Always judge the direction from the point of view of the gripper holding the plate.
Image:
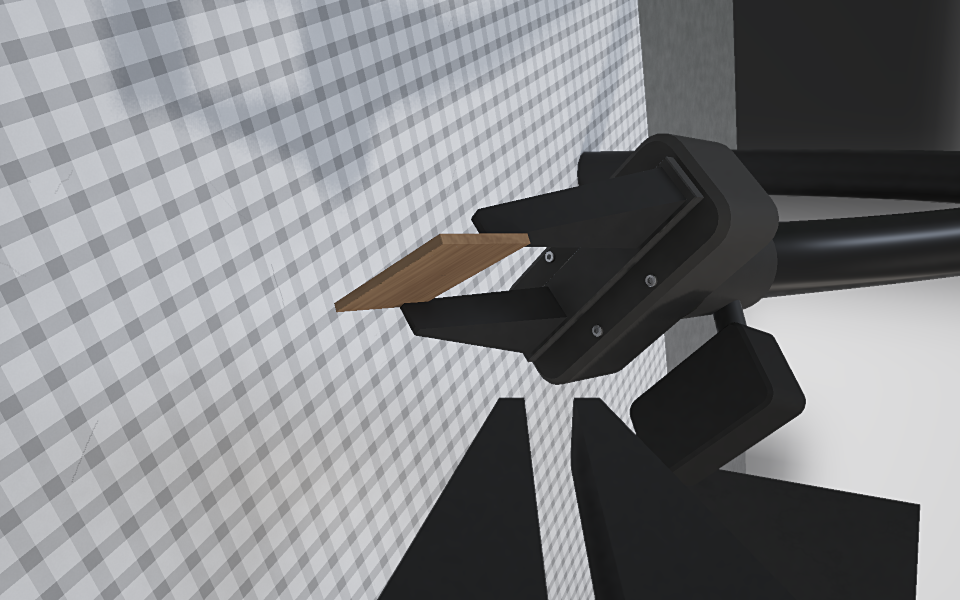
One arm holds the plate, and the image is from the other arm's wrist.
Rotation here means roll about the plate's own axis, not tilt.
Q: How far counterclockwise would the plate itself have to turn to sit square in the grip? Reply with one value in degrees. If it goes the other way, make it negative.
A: -17
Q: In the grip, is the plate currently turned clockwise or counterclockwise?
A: counterclockwise
